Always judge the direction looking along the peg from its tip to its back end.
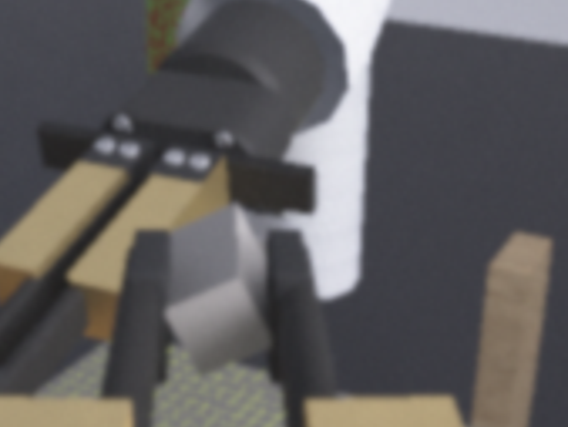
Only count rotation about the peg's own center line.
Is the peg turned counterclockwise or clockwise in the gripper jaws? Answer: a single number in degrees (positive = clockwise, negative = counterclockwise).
26
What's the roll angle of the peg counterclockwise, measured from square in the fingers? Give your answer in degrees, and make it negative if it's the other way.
-26
